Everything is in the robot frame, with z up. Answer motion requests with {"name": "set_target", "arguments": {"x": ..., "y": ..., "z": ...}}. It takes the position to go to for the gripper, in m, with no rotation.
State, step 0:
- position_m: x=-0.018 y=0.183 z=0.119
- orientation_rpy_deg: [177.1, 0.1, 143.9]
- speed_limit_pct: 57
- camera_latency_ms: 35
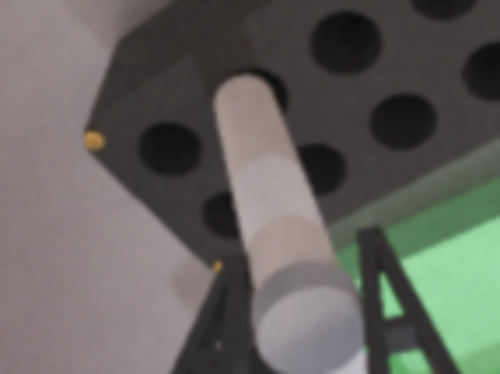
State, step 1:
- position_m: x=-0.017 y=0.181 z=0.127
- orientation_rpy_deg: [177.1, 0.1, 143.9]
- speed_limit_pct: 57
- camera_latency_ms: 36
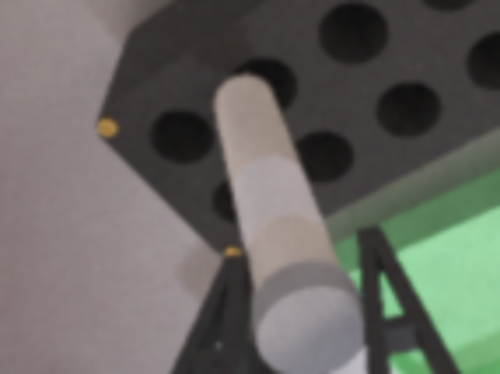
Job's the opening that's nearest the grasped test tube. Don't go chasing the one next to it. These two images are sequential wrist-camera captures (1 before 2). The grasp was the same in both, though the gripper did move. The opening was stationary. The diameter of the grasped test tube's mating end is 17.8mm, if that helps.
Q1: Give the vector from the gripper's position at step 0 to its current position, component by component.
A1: x=0.001 y=-0.002 z=0.008
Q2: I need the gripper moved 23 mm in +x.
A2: {"name": "set_target", "arguments": {"x": 0.006, "y": 0.181, "z": 0.127}}
